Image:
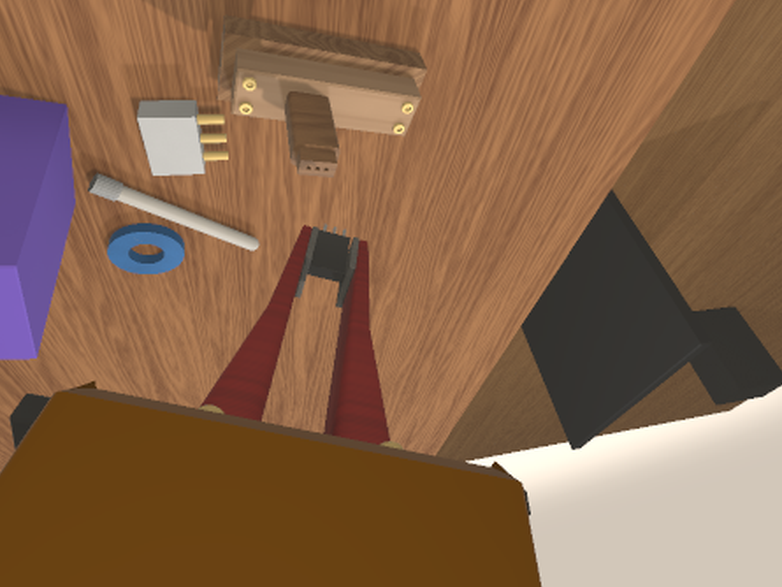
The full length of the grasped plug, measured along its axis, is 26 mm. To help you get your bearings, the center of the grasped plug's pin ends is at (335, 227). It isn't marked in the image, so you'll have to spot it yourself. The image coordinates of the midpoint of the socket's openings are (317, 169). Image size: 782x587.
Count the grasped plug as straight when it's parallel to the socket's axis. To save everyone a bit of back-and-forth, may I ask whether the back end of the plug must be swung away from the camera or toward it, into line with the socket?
Away
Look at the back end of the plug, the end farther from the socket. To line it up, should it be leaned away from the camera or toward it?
Away
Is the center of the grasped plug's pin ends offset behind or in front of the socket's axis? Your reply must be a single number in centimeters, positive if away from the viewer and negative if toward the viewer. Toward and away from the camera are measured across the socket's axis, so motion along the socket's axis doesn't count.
0.34
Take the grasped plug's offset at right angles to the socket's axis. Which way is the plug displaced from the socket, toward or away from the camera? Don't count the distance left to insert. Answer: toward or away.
away
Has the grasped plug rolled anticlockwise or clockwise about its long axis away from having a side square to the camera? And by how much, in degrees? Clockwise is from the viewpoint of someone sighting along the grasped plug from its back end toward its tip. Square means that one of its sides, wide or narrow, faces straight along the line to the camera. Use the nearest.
Can't tell exactly from this view: probably between 21° clockwise and 7° anticlockwise. A closer look or another angle would help.
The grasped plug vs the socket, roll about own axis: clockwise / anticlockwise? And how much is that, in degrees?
Unclear from this view: probably between 20° clockwise and 8° anticlockwise. I'd look again from closer, or from another side.
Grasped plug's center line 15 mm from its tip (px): (329, 253)
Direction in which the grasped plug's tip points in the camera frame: [0.02, -0.56, 0.83]
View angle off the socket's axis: 44°
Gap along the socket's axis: 2.79 cm
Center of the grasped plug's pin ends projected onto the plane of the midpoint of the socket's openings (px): (325, 174)
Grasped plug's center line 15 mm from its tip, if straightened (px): (341, 261)
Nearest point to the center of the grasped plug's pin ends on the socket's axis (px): (326, 223)
